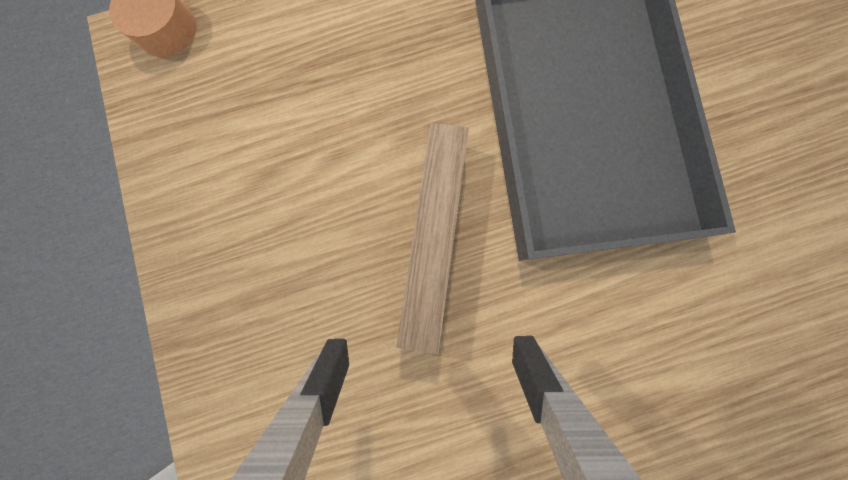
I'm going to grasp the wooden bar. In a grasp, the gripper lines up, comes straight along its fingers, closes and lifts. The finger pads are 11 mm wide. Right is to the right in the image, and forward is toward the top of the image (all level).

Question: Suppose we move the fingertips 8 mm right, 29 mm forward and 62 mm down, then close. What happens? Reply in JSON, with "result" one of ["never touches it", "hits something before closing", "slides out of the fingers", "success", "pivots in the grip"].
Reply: {"result": "success"}

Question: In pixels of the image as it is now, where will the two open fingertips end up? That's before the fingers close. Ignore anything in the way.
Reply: (387, 282) and (497, 280)

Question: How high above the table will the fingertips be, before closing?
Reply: 9 mm
